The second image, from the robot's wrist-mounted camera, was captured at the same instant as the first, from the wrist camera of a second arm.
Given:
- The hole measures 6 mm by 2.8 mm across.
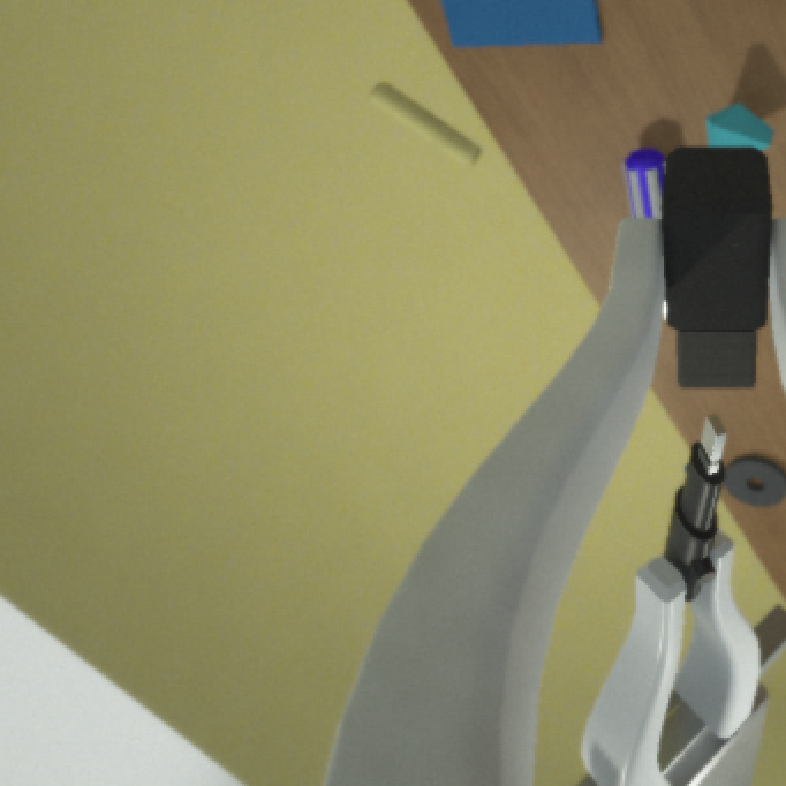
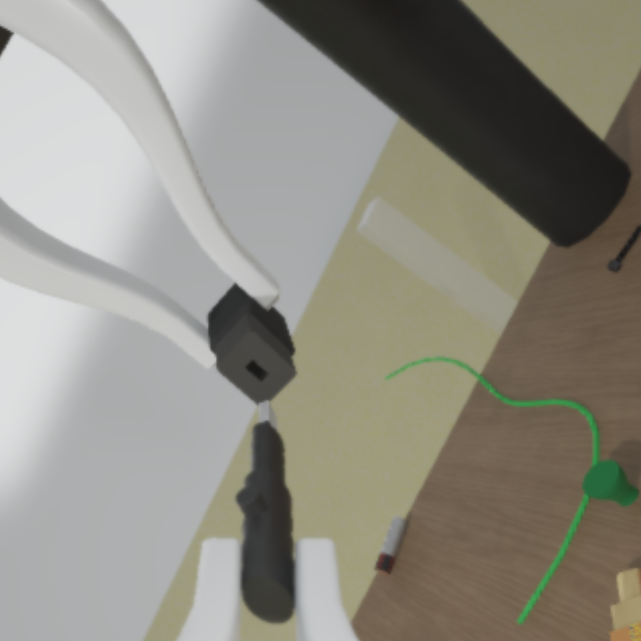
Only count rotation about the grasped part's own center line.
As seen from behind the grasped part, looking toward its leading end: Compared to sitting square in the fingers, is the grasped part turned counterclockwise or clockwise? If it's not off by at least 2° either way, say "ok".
Counterclockwise
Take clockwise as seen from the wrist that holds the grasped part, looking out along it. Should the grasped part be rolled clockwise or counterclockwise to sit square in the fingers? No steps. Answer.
Clockwise
